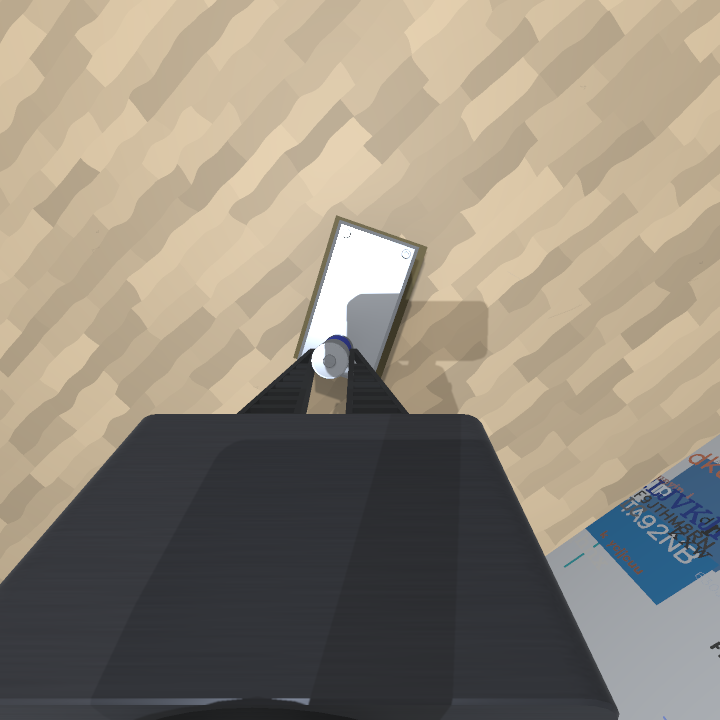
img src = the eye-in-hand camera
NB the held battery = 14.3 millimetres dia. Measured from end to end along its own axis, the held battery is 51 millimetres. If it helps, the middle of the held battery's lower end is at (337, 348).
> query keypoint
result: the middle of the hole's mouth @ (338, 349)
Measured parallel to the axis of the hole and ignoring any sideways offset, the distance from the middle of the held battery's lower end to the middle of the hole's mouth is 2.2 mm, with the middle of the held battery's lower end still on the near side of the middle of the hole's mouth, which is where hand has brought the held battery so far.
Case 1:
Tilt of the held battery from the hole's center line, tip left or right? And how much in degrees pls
1 degree left
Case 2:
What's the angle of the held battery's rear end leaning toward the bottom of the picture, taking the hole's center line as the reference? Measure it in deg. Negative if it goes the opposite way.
-4
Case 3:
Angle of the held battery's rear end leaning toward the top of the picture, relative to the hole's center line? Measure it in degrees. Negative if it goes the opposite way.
4
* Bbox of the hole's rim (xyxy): [323, 334, 353, 364]
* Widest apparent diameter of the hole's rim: 31 px
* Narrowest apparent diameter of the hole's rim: 30 px
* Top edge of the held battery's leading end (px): (337, 335)
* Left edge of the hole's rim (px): (323, 349)
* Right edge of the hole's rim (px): (353, 349)
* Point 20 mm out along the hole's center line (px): (334, 356)
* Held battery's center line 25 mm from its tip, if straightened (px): (333, 357)
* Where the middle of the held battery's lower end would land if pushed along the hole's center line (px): (338, 348)
